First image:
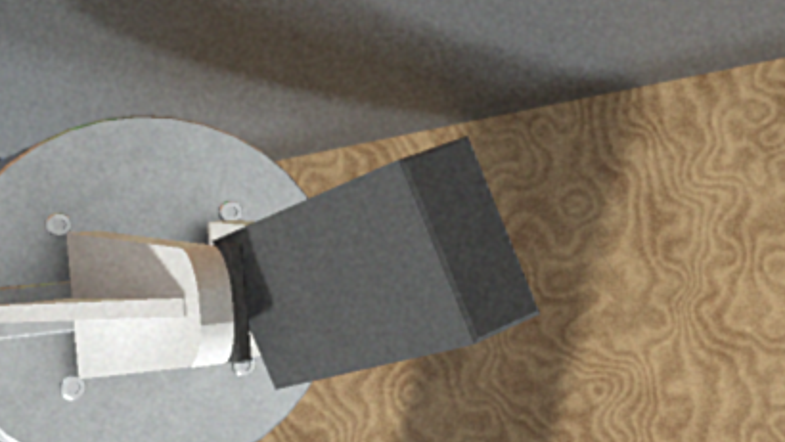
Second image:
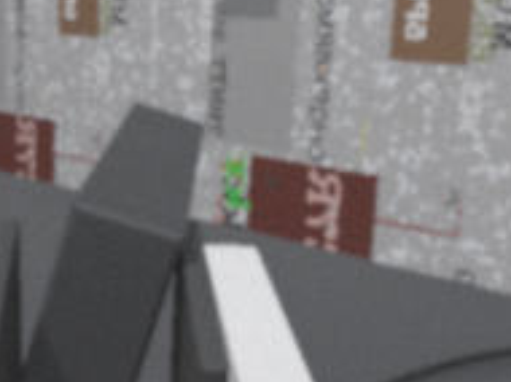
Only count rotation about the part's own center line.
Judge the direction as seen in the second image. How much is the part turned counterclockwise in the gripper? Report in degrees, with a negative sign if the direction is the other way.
-15.9
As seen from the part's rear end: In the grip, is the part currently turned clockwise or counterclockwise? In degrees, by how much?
clockwise, 15.9°
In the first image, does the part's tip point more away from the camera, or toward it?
toward
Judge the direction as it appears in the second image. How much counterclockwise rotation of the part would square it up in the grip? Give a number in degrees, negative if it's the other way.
15.9
